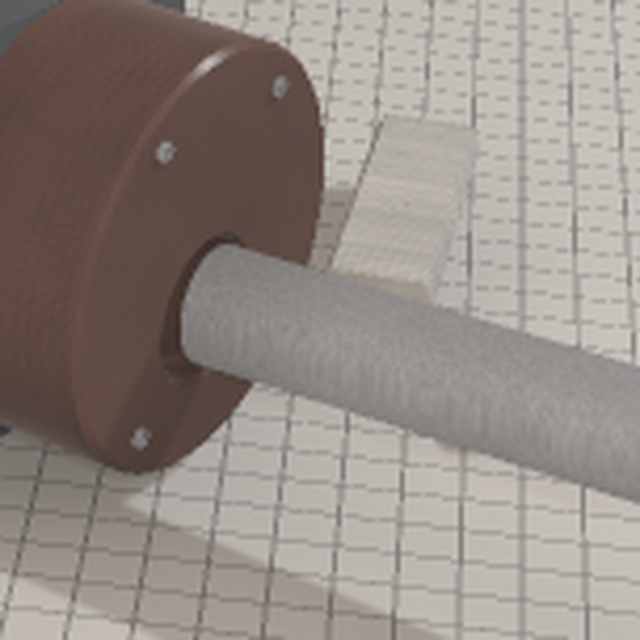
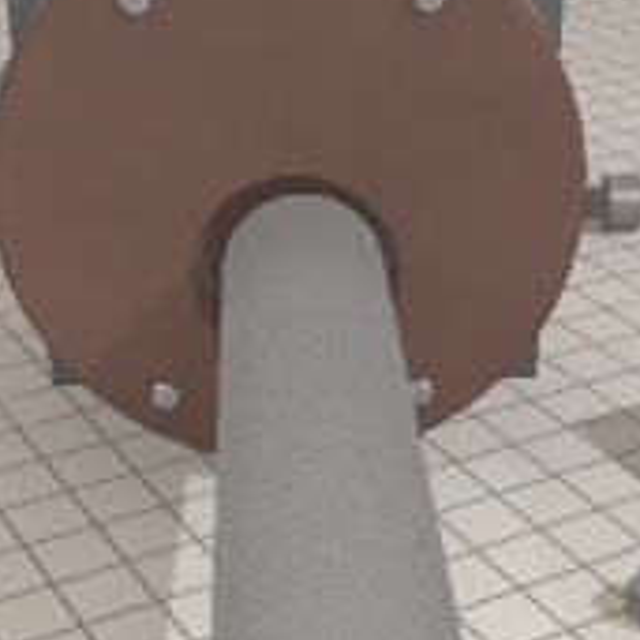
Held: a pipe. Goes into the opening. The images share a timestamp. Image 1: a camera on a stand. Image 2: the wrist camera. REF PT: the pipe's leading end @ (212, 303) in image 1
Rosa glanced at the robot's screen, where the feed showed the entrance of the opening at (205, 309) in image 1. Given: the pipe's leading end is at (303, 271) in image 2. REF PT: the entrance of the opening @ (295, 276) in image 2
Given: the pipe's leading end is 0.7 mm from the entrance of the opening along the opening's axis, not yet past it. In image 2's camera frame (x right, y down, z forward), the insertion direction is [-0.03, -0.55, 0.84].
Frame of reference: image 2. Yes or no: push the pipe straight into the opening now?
No. Swing the pipe's back end 2° further from the camera, pivoting on its leading end. Then guide it straight in.
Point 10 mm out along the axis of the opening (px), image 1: (249, 326)
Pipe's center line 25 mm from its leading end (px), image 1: (326, 338)
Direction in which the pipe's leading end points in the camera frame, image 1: [-0.81, -0.26, 0.52]
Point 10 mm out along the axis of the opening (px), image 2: (295, 304)
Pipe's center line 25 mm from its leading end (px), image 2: (309, 339)
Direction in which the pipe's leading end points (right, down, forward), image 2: [-0.06, -0.51, 0.86]
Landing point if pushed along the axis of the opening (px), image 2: (303, 269)
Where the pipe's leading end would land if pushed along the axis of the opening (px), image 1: (209, 302)
